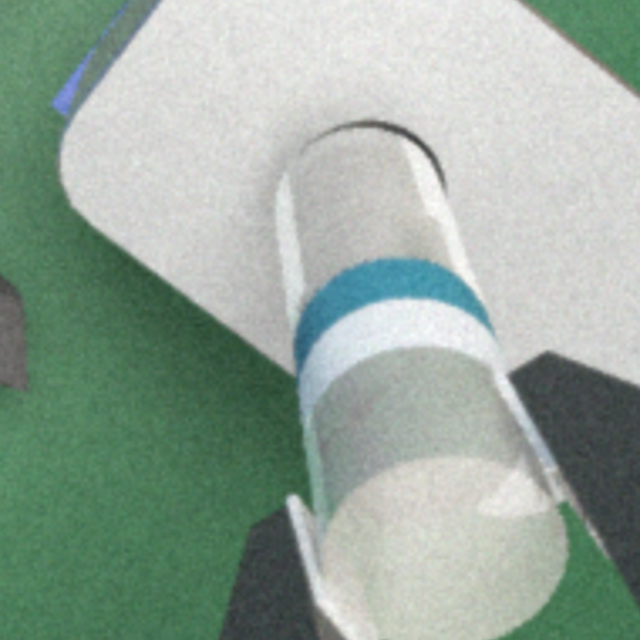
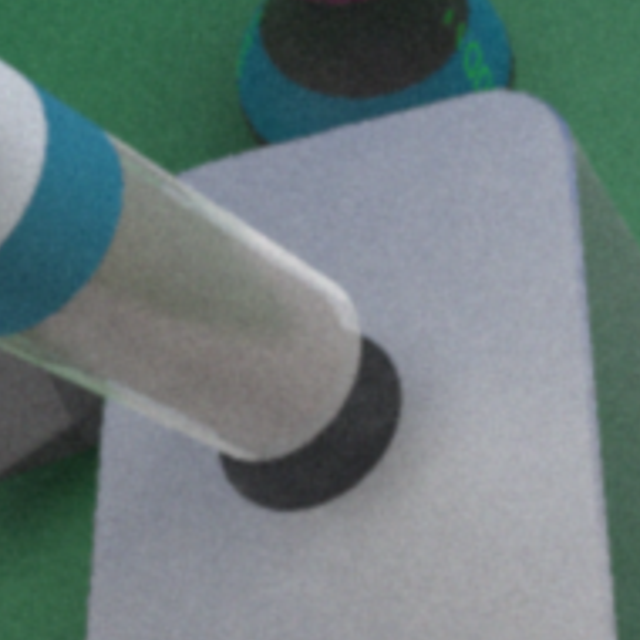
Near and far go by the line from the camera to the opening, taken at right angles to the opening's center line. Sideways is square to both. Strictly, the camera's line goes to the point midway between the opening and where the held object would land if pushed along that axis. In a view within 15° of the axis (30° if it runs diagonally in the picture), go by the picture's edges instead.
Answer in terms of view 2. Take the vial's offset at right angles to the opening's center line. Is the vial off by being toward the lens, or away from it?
Away from the lens, 2 mm.

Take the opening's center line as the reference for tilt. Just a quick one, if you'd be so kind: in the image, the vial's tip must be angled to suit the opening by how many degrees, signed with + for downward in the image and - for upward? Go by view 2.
+9°

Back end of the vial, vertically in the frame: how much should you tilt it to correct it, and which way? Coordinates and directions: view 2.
9°, up

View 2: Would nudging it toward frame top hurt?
Yes
